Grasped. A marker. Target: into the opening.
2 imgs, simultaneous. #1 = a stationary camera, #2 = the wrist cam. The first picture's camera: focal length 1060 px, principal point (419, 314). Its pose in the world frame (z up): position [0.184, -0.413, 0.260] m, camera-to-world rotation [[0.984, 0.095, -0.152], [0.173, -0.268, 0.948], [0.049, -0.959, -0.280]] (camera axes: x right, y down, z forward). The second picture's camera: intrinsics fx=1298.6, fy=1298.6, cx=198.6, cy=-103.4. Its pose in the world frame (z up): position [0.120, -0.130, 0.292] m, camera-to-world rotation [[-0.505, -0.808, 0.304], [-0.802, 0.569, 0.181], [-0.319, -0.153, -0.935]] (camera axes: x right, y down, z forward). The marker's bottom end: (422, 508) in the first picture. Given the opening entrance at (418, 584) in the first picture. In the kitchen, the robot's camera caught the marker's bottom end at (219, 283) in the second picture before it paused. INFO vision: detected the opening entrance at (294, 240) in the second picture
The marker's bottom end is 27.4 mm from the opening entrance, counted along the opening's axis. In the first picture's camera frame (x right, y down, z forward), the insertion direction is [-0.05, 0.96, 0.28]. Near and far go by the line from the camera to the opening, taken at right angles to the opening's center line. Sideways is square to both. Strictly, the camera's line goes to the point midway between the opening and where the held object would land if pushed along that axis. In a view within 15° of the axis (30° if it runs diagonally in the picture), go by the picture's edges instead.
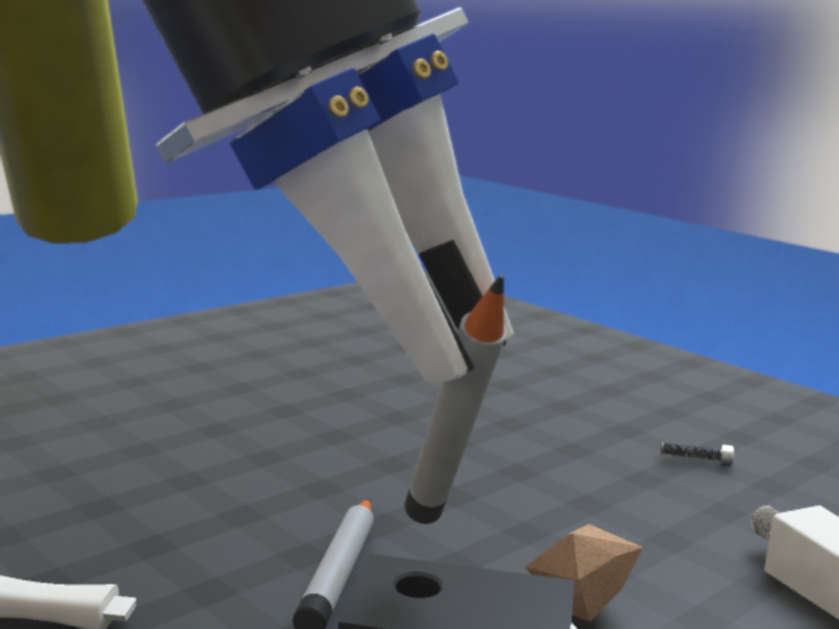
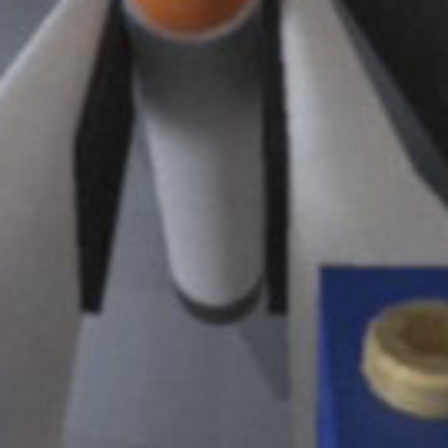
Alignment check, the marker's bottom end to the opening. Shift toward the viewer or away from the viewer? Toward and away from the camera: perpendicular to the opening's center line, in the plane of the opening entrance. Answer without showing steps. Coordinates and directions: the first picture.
toward
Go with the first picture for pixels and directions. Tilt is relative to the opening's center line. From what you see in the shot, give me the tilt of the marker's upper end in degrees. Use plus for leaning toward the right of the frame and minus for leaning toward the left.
9°
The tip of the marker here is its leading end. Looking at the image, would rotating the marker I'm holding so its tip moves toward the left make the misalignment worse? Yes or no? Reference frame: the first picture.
Yes
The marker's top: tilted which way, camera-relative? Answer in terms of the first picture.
Toward the camera.
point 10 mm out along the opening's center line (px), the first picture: (419, 560)
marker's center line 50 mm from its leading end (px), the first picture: (451, 425)
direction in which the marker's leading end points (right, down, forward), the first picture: [-0.19, 0.70, 0.69]
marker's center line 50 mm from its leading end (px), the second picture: (208, 164)
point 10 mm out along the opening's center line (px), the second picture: (280, 245)
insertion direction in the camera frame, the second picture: [0.32, 0.15, 0.94]
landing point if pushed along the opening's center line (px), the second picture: (264, 264)
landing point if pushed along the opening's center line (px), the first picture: (419, 574)
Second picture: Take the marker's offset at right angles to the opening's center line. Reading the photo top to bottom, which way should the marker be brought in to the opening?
Toward the top
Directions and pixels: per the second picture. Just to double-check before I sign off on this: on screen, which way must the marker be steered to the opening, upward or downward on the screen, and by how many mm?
Upward, 2.1 mm
